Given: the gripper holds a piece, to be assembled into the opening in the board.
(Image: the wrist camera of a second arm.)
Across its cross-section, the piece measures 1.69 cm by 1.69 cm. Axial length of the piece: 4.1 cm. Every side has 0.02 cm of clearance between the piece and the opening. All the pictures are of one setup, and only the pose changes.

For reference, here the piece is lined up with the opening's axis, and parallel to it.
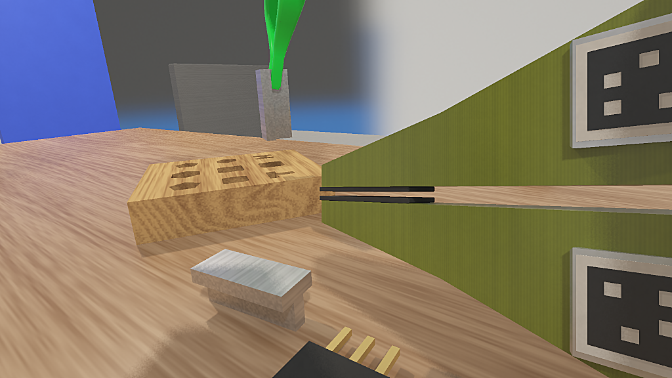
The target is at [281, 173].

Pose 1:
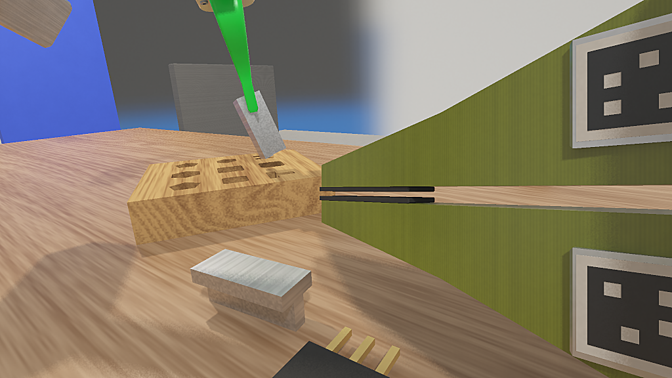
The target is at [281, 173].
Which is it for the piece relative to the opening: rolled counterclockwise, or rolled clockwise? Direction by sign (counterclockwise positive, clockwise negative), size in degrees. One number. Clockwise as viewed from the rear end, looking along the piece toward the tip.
+4.5

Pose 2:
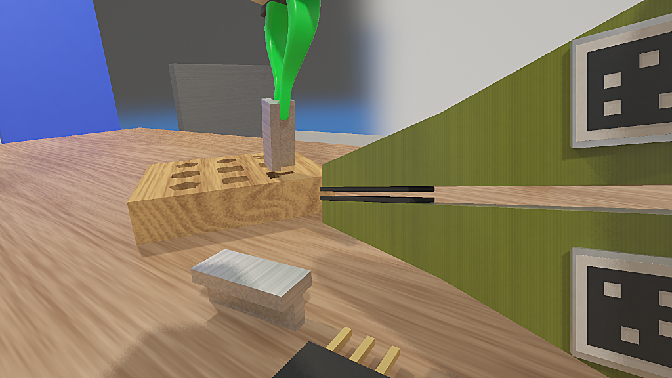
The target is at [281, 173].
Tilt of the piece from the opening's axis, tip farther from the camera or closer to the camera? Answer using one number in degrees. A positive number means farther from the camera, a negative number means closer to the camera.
+7.6
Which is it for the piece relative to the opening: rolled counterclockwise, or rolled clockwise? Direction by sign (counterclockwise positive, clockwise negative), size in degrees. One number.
+5.6

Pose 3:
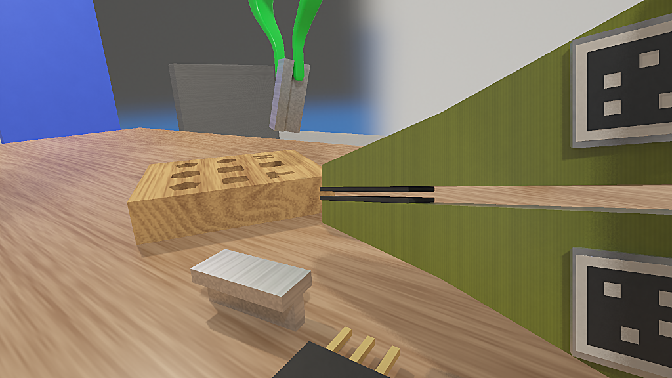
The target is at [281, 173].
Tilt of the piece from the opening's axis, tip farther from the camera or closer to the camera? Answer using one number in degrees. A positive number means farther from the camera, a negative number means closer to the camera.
-0.9
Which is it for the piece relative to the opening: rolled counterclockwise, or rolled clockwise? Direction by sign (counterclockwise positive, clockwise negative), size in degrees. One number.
-0.6

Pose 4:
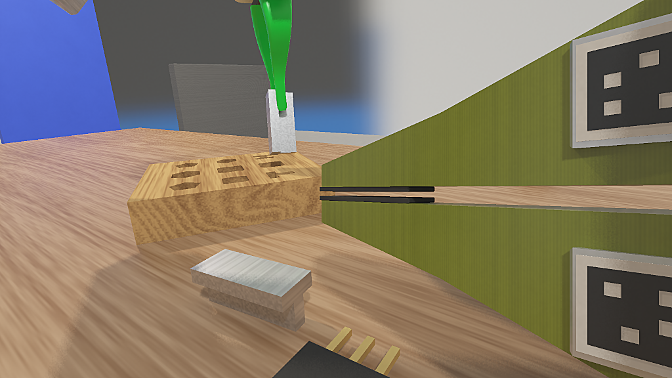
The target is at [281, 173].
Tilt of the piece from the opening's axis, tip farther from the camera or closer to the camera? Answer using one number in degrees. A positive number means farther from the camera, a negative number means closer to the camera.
-17.2
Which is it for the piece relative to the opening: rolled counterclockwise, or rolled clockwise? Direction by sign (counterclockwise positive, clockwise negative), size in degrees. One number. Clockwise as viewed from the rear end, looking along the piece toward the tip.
-3.0

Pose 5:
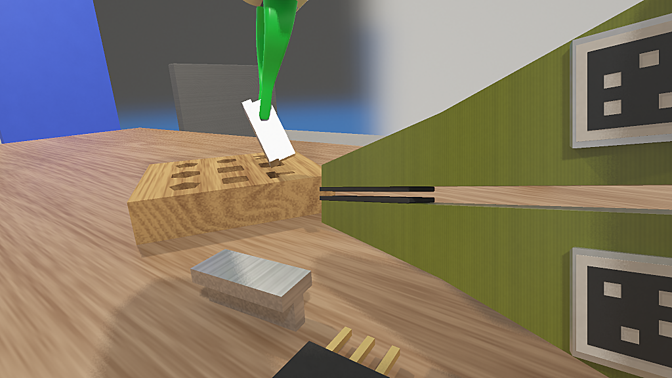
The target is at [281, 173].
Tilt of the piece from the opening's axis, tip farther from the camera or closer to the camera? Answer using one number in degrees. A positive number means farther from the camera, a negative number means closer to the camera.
-26.1
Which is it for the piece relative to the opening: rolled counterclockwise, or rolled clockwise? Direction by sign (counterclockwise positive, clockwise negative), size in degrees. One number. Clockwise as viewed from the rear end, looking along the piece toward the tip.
-6.7

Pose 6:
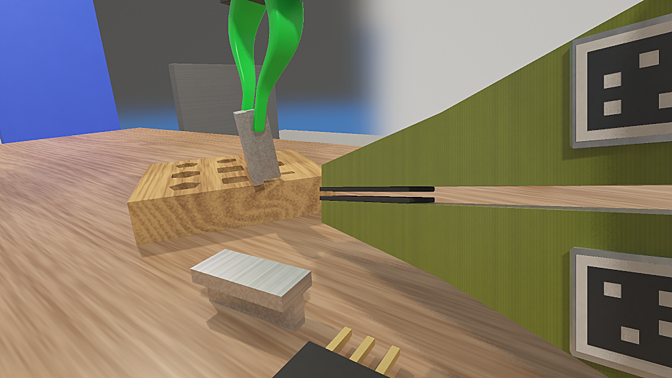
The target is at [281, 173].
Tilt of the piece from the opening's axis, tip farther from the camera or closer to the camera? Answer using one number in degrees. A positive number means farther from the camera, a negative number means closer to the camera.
+1.4
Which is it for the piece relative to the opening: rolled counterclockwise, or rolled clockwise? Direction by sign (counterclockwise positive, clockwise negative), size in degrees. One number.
-0.3

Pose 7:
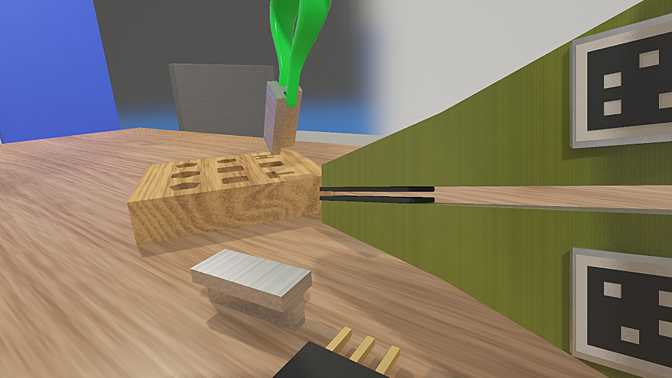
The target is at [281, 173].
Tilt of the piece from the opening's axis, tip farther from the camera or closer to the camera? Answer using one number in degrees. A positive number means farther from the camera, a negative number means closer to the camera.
+31.5
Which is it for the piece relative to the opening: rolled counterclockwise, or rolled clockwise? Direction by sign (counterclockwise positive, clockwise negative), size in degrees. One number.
+6.0
